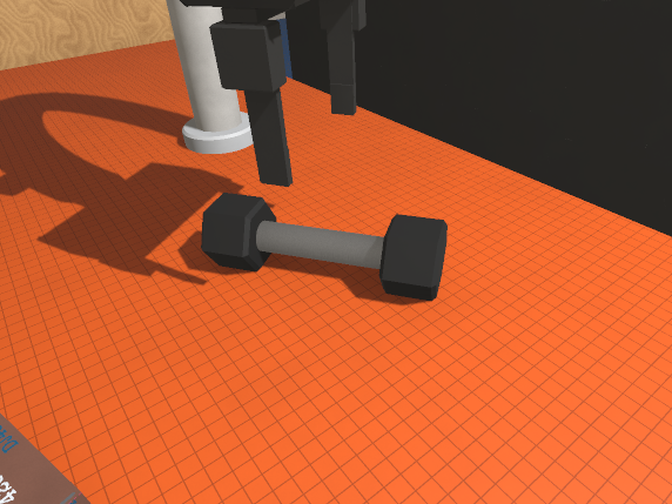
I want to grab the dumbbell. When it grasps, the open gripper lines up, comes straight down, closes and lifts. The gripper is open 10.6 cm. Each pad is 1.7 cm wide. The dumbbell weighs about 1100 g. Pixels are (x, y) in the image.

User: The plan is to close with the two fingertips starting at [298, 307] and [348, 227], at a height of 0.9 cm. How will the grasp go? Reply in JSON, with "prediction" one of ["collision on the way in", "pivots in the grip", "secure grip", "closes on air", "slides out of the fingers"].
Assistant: {"prediction": "secure grip"}
